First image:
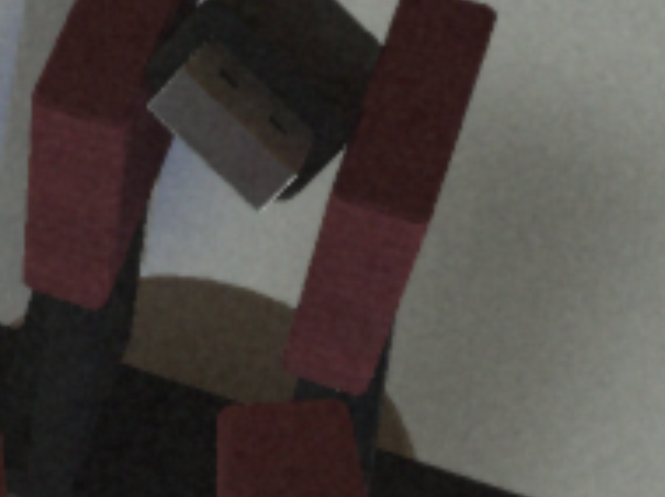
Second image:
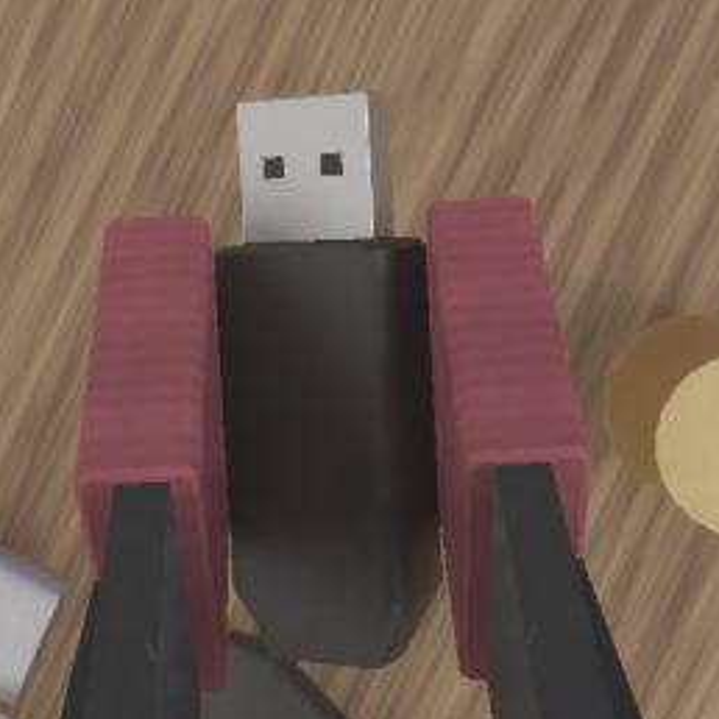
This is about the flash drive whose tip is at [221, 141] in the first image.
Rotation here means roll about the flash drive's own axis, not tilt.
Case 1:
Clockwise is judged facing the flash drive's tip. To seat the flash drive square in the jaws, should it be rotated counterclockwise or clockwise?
counterclockwise

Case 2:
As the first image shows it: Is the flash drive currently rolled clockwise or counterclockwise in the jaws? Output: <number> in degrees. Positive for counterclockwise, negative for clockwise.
-27

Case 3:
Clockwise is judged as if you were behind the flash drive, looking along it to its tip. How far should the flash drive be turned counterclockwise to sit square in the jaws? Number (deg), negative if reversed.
-27

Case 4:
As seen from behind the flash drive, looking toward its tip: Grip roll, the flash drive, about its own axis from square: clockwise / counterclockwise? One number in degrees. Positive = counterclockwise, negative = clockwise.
+27
